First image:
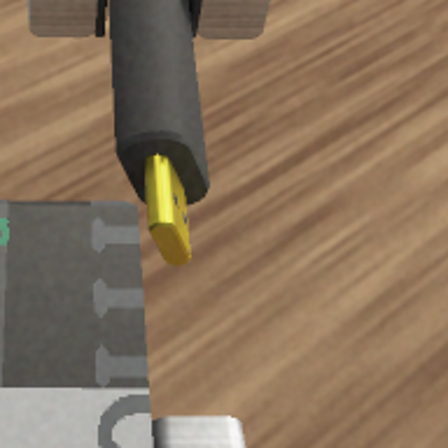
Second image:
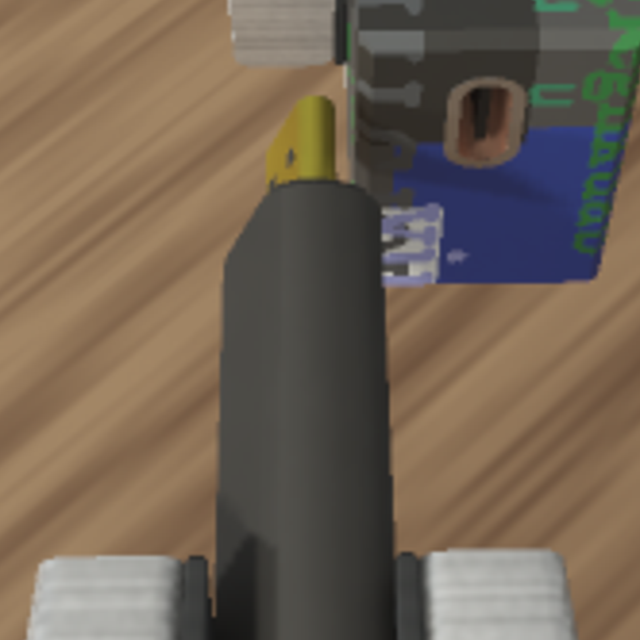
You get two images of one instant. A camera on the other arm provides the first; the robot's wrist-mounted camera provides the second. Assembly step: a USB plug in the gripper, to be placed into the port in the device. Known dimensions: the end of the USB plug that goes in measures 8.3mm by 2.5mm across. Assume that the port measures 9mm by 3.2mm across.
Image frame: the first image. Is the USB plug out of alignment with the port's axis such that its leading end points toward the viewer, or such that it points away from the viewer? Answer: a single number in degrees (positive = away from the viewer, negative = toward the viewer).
0
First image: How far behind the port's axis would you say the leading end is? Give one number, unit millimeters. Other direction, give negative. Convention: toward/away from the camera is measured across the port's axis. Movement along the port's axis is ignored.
+1
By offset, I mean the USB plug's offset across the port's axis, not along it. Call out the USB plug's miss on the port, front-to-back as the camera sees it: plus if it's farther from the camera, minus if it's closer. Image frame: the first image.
+1 mm
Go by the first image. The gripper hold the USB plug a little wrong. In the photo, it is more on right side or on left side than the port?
Right side
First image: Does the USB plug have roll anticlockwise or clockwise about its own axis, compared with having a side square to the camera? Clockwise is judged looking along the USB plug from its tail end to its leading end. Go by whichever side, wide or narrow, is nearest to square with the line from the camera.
Clockwise
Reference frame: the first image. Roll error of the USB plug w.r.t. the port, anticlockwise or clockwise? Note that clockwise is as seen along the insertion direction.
Clockwise
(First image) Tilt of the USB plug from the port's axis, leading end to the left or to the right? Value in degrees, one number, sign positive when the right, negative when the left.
0
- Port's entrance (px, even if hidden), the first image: (40,247)
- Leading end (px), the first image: (170,246)
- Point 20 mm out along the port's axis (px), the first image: (41,60)
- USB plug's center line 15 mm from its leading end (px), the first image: (158,101)
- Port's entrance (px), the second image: (484,123)
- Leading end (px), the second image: (300,127)
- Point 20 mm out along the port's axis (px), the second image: (513,447)
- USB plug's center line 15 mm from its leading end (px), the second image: (301,362)
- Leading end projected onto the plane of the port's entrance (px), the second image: (300,124)
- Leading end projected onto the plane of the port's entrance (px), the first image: (170,248)
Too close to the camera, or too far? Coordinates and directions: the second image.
Too close.
